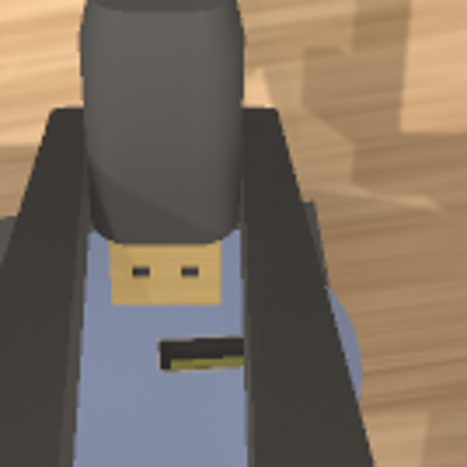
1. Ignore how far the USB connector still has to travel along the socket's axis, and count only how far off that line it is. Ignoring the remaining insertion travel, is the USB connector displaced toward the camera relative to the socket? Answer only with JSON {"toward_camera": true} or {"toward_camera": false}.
{"toward_camera": true}
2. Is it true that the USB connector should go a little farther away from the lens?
Yes
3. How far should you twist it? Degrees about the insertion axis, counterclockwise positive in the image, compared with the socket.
+4
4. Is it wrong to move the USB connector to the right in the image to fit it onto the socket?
No
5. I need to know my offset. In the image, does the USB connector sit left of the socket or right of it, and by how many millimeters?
Left of it, 5.1 mm
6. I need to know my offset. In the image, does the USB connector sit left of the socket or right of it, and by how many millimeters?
Left of it, 5.1 mm
